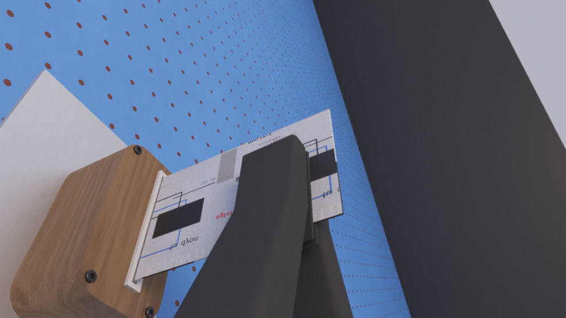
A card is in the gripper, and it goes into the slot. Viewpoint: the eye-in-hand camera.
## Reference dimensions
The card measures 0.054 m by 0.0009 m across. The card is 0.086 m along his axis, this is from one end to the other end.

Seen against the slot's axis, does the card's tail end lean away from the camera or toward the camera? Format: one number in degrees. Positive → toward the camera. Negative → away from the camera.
0
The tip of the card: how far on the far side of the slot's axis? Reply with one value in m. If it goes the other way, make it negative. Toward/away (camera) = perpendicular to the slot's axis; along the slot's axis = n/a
-0.0007
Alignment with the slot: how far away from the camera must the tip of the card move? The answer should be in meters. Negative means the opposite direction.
0.0007
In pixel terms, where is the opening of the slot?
(151, 224)
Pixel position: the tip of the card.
(150, 223)
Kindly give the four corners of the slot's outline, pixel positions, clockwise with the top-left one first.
(163, 176), (166, 179), (137, 284), (132, 281)
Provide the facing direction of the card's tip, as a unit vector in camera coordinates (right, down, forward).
[-0.88, 0.34, 0.33]
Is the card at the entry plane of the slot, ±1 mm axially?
Yes
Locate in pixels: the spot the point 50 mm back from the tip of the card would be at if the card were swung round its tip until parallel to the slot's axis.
(250, 186)
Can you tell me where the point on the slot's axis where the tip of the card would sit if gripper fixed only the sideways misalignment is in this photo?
(152, 224)
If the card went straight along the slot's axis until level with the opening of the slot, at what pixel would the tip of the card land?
(150, 224)
